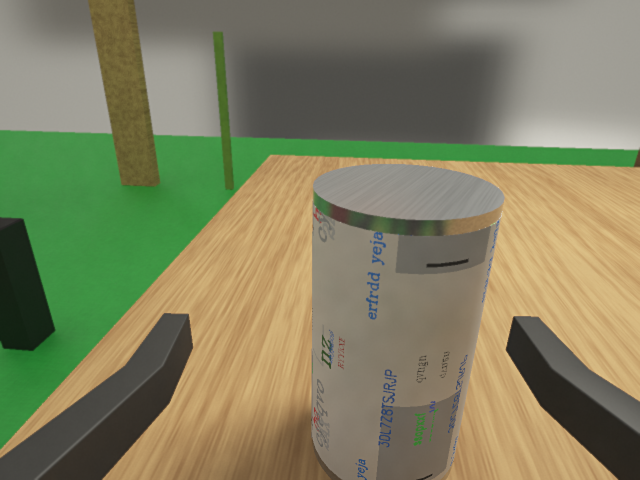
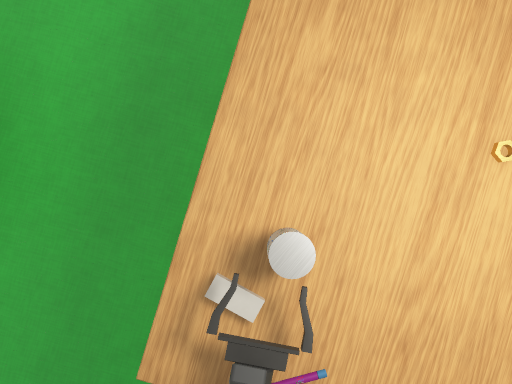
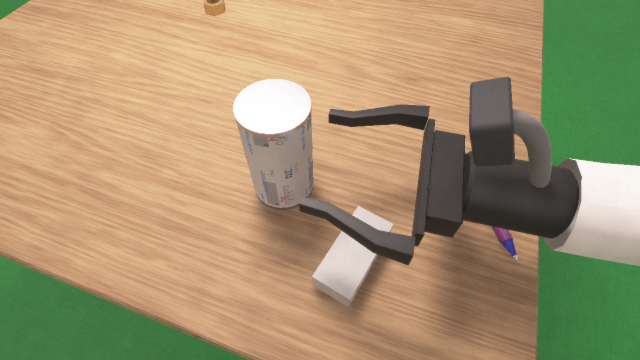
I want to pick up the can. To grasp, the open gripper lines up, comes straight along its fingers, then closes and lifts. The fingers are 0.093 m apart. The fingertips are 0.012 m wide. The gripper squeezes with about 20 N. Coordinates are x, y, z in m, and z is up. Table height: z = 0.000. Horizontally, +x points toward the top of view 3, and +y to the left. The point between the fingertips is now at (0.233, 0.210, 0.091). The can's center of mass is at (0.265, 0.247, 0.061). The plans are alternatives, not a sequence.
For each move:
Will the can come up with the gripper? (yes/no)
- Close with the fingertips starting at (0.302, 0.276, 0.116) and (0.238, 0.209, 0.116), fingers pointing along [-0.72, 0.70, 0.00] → yes
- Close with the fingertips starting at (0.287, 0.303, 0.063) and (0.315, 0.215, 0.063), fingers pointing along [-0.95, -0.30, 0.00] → no
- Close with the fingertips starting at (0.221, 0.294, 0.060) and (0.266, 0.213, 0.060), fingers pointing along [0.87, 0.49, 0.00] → no
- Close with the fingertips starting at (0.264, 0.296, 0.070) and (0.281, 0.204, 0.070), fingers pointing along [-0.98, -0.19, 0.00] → yes
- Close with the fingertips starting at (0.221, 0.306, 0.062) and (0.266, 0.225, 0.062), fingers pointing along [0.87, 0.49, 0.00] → no
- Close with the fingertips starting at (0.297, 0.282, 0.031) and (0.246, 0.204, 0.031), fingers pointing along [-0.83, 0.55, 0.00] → yes
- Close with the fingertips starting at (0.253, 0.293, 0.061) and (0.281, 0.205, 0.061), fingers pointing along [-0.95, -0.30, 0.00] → yes
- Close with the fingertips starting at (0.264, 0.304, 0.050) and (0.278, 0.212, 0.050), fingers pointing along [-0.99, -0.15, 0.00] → yes
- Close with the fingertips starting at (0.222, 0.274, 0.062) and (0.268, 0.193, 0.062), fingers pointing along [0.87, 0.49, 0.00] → no
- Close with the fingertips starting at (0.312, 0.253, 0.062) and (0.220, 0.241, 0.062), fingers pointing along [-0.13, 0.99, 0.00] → yes
